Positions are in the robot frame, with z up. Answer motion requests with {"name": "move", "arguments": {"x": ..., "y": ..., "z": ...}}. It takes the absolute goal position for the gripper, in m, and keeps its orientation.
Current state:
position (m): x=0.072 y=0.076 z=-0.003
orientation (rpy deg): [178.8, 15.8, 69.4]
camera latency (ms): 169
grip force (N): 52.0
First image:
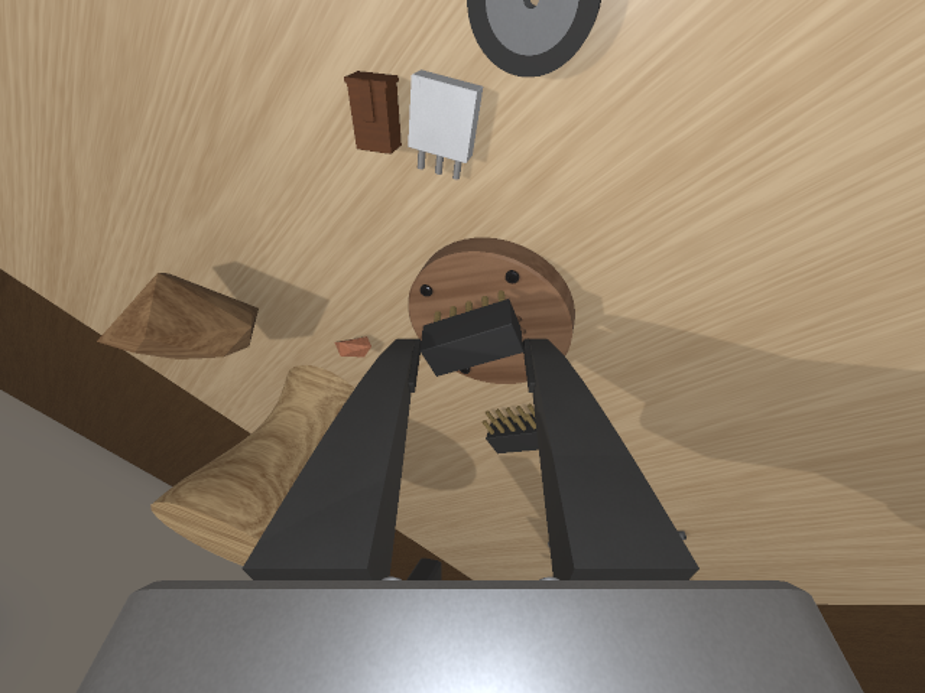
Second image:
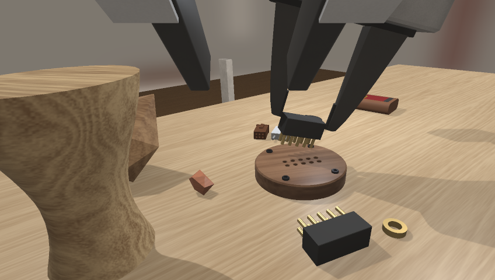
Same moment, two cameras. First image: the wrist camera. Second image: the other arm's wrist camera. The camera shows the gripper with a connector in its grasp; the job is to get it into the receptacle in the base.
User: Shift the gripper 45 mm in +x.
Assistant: {"name": "move", "arguments": {"x": 0.117, "y": 0.076, "z": -0.003}}
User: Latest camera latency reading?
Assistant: 169 ms
